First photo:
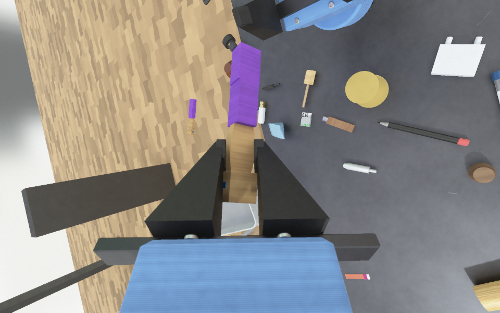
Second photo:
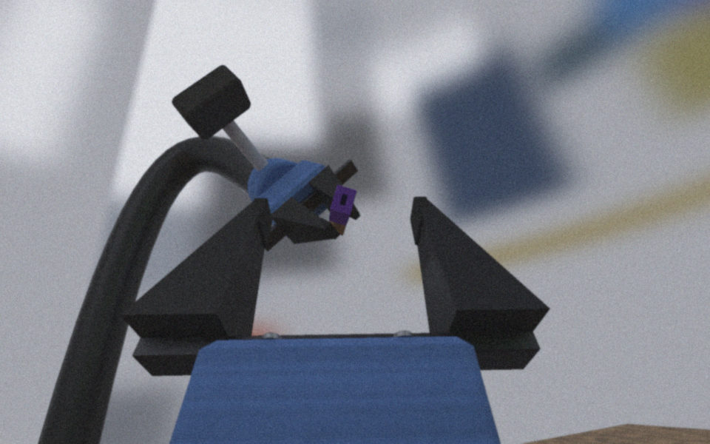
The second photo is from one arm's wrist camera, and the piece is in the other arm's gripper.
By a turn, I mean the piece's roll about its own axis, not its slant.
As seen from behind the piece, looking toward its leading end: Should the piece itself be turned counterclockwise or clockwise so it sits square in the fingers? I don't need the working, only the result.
Counterclockwise

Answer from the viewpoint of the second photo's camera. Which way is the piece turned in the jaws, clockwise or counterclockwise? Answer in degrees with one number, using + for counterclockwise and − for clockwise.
+30

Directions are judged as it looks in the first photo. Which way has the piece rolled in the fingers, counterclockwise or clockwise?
Clockwise

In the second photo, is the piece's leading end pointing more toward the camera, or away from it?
Toward

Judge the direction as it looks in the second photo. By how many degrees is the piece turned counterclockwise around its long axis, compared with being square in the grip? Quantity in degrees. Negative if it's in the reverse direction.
+30

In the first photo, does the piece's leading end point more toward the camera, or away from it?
Away
